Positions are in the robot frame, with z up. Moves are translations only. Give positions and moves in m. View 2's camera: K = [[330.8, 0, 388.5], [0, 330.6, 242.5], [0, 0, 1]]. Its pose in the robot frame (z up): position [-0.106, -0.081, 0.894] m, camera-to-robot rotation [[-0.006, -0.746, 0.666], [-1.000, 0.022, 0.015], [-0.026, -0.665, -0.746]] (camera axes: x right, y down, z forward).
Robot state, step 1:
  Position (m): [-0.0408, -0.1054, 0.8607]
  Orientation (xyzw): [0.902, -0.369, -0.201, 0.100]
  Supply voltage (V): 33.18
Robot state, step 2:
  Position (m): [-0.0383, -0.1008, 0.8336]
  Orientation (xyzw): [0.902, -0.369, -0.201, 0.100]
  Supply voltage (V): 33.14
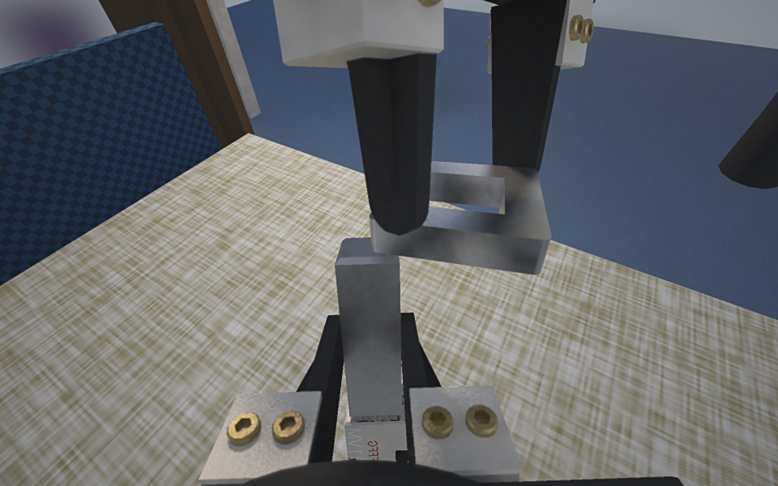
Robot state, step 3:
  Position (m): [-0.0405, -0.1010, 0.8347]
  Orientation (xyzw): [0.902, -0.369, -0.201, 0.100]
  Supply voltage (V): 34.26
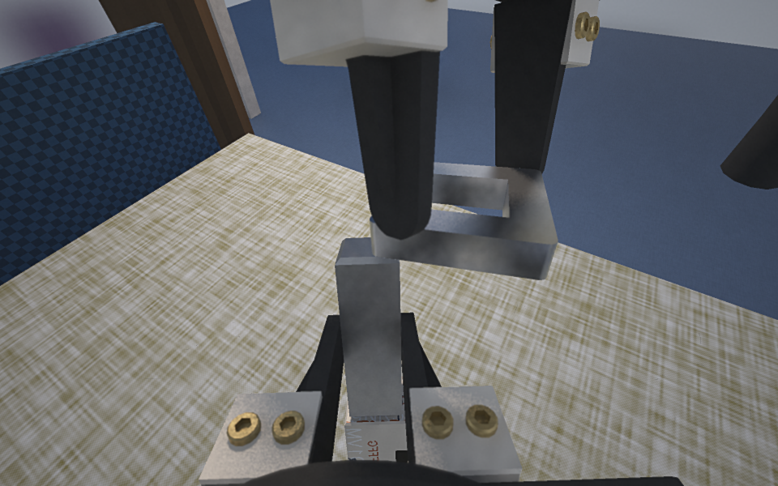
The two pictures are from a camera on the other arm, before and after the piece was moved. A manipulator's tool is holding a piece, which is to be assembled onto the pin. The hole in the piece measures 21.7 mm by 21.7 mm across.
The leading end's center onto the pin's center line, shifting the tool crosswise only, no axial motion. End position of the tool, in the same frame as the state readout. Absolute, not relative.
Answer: [-0.0409, -0.0749, 0.8349]
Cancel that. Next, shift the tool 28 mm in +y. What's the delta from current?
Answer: [0.0000, 0.0280, 0.0000]
